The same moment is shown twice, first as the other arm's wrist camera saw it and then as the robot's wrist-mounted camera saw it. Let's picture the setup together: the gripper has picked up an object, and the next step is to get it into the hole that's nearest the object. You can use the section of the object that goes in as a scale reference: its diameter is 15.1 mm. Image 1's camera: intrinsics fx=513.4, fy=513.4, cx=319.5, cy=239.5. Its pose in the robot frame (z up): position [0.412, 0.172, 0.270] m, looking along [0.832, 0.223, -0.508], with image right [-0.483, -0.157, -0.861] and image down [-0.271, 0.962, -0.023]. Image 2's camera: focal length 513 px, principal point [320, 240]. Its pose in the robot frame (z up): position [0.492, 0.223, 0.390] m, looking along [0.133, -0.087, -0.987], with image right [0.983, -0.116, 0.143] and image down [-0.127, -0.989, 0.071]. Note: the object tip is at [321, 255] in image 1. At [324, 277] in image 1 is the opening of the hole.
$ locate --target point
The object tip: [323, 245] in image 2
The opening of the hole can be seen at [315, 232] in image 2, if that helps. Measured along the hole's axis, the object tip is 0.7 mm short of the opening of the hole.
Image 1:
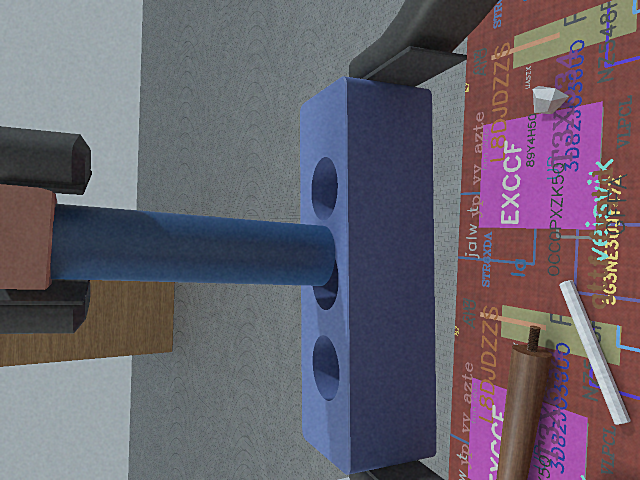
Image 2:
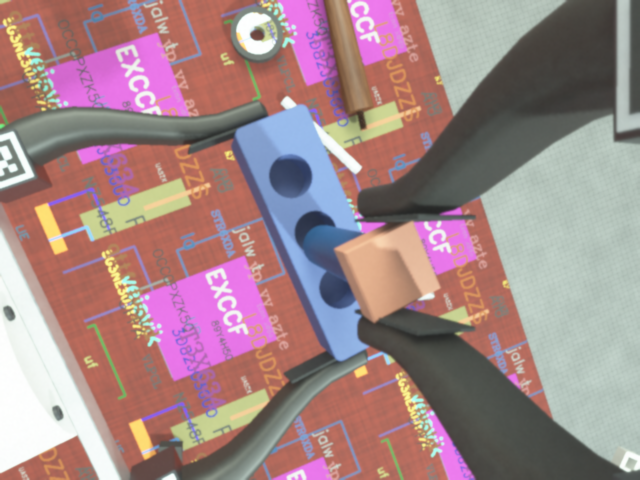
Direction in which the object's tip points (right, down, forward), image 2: [-0.23, -0.07, 0.97]
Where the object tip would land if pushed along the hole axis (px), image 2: [322, 245]

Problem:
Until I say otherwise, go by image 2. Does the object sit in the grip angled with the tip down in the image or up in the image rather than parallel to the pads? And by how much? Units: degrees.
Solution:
Up, 4°
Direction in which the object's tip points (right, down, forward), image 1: [0.90, 0.06, 0.43]

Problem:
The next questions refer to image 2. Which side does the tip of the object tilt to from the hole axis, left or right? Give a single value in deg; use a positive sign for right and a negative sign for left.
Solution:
0

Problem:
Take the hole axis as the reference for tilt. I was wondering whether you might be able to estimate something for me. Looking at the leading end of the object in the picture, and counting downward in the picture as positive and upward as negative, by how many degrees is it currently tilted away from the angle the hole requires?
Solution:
-4°

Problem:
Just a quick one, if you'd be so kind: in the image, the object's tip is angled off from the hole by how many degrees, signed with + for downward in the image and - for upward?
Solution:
-4°
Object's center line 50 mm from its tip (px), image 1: [105, 243]

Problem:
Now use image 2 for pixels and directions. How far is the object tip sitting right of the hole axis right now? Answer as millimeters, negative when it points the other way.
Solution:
+2.7

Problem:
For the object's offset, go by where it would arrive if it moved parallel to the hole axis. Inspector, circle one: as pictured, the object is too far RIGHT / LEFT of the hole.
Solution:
Right
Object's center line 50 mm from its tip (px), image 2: [367, 261]
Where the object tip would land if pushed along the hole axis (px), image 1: [323, 255]

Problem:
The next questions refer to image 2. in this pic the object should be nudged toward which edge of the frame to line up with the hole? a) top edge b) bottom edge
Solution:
a

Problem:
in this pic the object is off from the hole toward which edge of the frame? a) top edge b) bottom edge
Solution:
b

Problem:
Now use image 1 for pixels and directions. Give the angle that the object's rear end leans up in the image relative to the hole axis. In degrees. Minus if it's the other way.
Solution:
+3

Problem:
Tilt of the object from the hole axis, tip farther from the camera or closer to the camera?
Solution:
Farther
